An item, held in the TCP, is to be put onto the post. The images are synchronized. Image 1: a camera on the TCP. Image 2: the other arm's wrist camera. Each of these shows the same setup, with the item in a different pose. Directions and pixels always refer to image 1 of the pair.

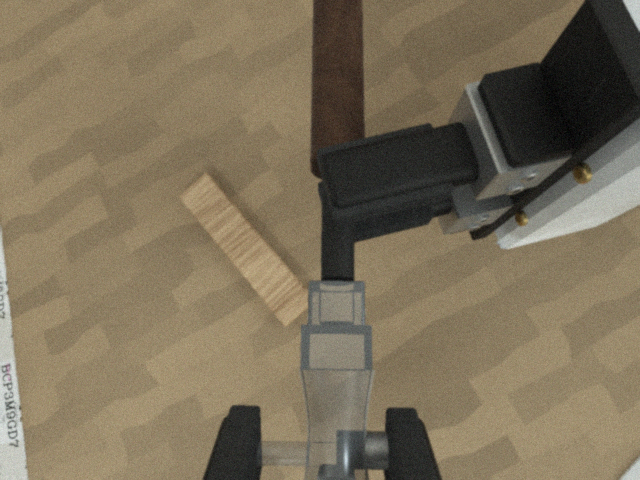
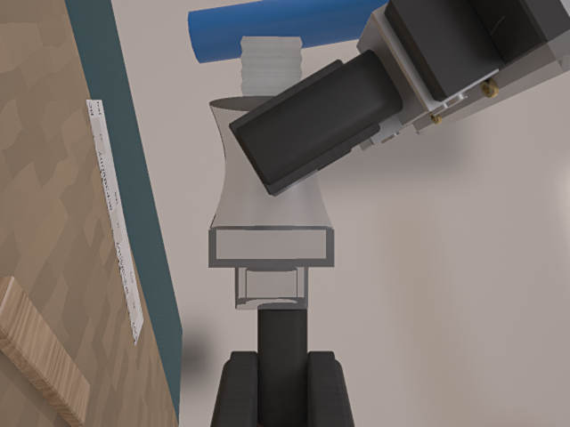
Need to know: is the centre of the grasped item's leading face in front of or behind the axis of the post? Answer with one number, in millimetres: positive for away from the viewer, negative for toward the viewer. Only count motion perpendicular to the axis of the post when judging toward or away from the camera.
3.0
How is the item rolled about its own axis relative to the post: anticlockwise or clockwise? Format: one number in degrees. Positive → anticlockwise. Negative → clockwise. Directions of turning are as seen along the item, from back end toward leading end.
1.9
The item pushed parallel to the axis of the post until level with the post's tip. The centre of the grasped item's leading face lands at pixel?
(336, 283)
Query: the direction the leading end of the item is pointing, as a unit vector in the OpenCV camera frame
[0.01, -0.96, 0.27]

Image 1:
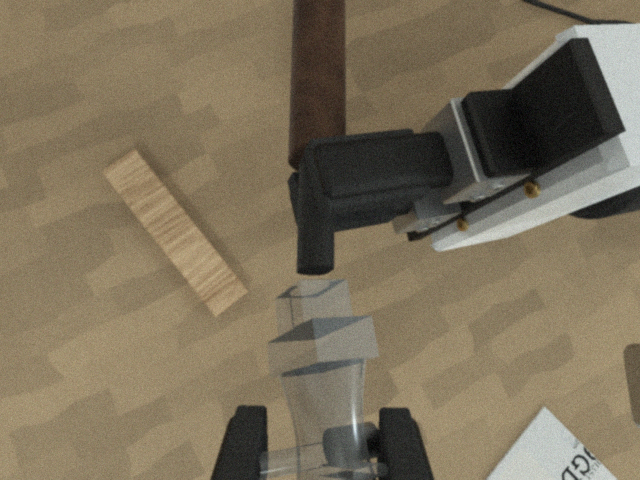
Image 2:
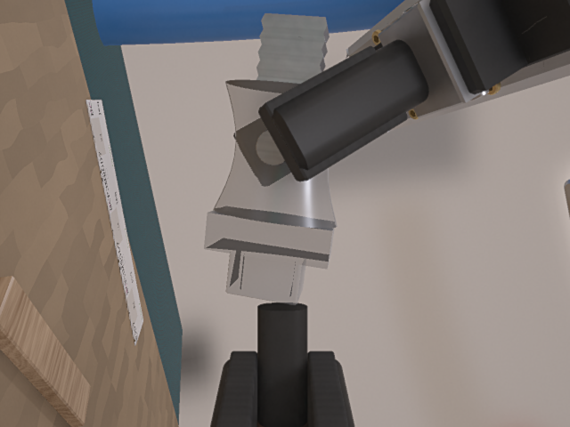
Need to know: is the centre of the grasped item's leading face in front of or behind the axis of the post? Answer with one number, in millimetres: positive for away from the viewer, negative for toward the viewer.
4.5
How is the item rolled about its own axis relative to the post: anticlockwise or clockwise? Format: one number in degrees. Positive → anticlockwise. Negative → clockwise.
-9.5
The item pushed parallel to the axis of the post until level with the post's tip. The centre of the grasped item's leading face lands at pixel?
(309, 273)
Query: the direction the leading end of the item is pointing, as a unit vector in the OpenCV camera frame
[-0.13, -0.93, 0.35]

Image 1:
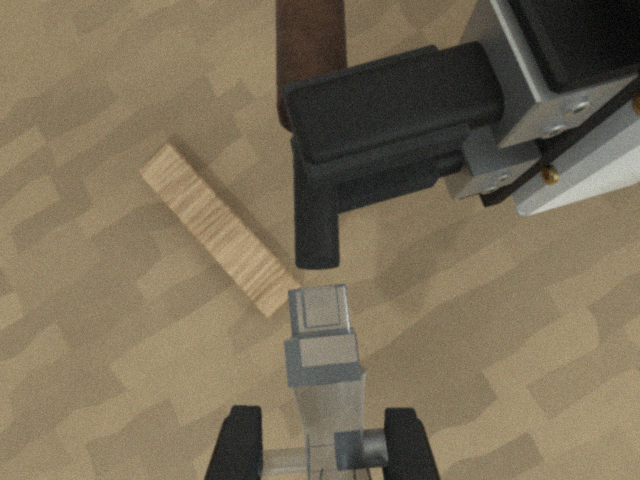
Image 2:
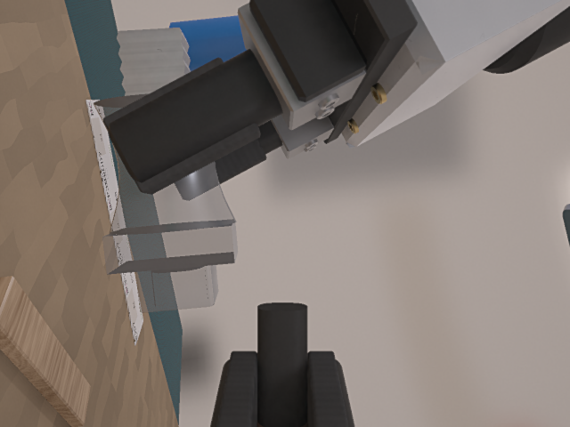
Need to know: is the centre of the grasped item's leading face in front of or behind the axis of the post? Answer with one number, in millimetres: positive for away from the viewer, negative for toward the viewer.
28.0
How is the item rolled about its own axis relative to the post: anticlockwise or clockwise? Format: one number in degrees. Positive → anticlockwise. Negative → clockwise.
3.1
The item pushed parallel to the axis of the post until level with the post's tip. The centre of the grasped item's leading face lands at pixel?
(318, 282)
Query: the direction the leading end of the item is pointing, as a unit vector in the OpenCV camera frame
[-0.10, -0.98, 0.15]

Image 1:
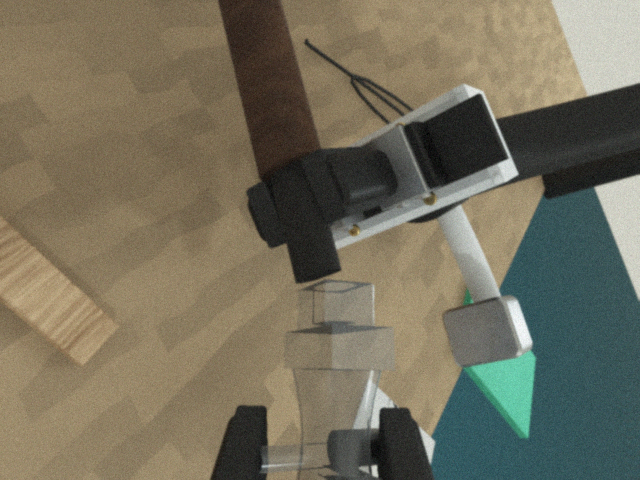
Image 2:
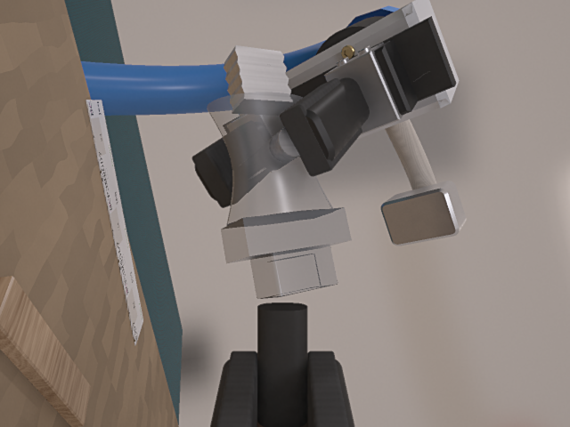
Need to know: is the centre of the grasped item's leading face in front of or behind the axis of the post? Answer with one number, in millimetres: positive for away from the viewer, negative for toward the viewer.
-2.4
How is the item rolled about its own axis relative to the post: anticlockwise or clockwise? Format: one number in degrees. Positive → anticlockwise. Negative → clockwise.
30.0
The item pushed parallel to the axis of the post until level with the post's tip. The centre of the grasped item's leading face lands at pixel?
(330, 272)
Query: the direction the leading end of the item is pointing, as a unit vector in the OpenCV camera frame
[0.01, -0.96, 0.27]

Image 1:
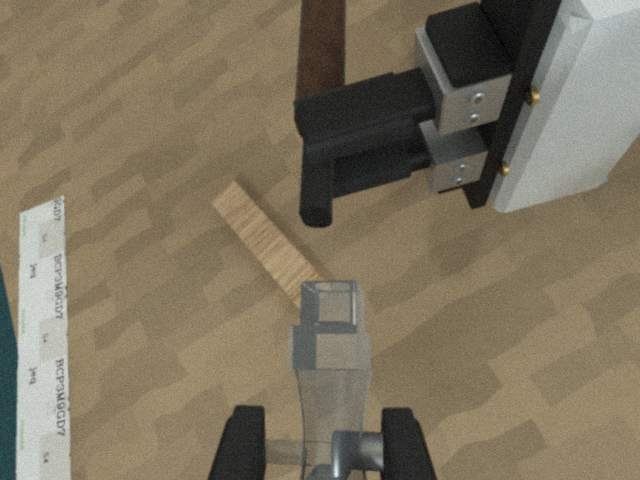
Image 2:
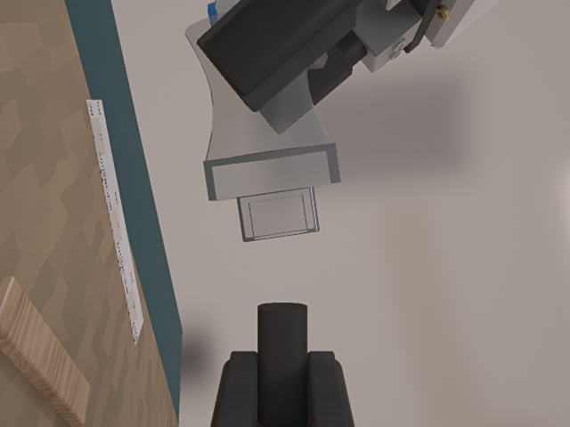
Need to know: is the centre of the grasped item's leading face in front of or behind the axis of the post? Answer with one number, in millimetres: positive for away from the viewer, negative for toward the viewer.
-0.4
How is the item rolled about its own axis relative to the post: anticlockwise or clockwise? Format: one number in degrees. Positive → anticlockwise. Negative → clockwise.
2.1
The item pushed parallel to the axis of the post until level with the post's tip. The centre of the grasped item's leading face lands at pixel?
(335, 217)
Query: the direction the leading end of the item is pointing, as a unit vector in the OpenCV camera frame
[0.01, -0.96, 0.27]
